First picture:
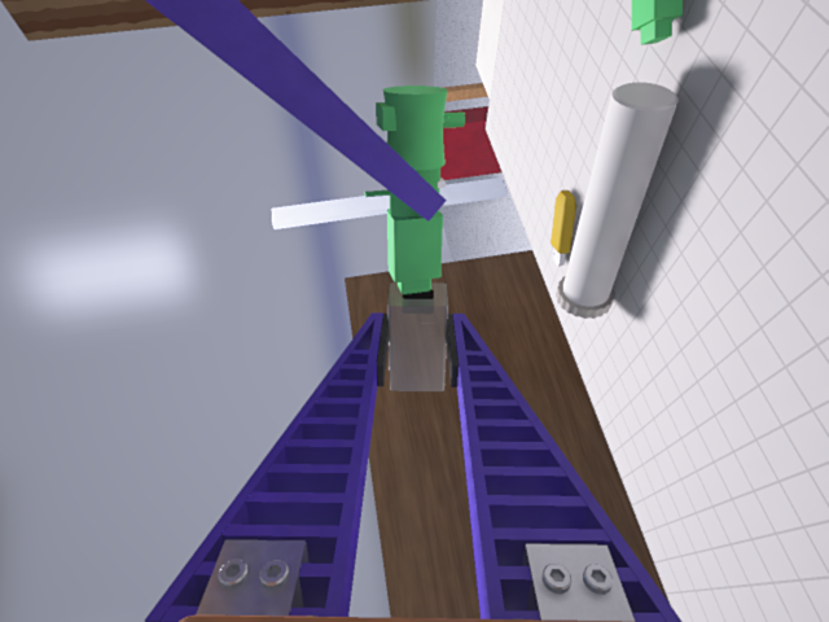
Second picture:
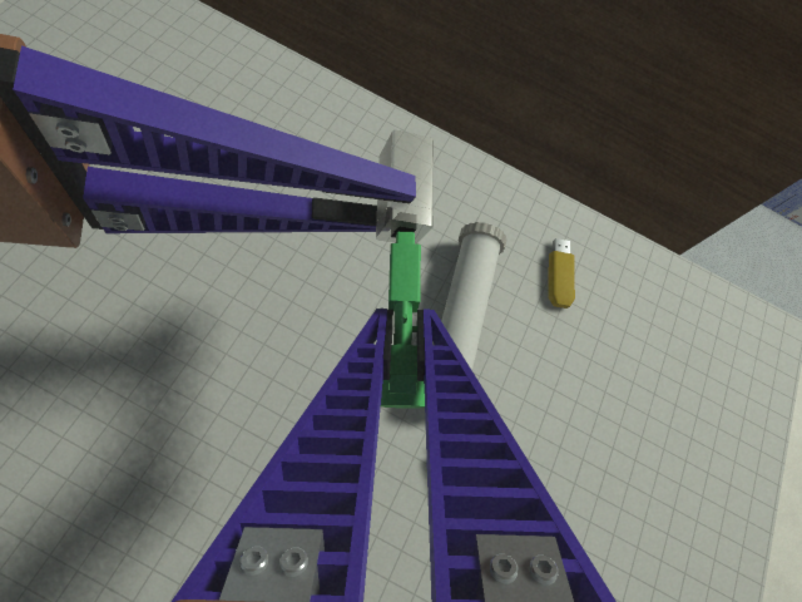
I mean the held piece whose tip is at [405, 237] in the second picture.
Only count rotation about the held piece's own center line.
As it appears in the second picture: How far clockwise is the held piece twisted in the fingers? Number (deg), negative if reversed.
3
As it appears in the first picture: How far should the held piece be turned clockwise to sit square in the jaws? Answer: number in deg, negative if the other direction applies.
-3
